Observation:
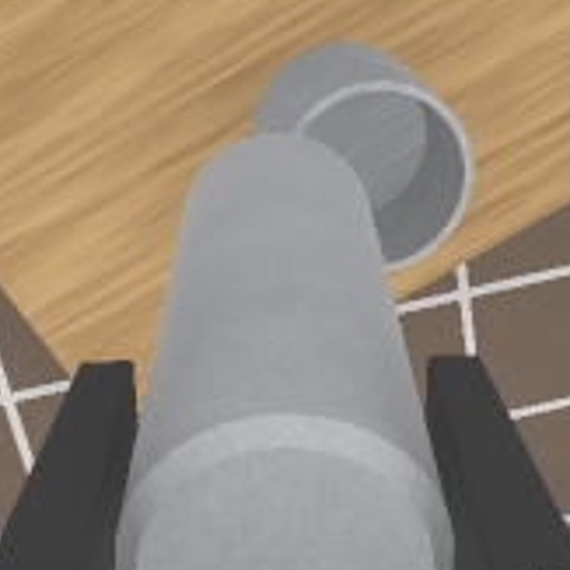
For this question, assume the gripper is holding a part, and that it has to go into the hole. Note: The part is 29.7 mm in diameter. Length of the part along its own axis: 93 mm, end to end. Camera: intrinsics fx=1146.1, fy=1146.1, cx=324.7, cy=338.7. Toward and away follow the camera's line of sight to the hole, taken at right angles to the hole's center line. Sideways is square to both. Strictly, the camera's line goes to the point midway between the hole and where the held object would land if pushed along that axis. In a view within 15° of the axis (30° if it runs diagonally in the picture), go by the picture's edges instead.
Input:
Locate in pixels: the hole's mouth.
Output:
(376, 181)

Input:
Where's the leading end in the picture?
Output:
(277, 220)

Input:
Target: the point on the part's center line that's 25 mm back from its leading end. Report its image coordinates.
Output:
(278, 279)

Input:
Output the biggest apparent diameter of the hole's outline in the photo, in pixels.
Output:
184

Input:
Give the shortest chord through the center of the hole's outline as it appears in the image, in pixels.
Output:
169

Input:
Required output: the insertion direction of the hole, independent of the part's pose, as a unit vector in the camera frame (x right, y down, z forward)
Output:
[-0.18, -0.43, 0.89]

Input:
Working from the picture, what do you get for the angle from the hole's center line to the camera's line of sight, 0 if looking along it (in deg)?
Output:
22

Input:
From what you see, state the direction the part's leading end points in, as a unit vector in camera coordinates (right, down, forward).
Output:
[-0.05, -0.42, 0.91]

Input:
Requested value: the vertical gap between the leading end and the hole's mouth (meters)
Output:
0.0065

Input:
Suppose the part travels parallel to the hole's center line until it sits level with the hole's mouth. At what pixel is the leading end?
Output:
(271, 207)

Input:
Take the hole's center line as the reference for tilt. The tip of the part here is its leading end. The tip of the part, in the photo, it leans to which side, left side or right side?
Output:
right

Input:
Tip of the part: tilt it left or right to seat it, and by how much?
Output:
Left by 6°

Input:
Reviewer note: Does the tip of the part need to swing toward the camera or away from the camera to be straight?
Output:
The tip needs to swing 4° toward the camera.

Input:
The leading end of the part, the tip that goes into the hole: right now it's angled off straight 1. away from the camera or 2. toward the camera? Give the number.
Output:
1
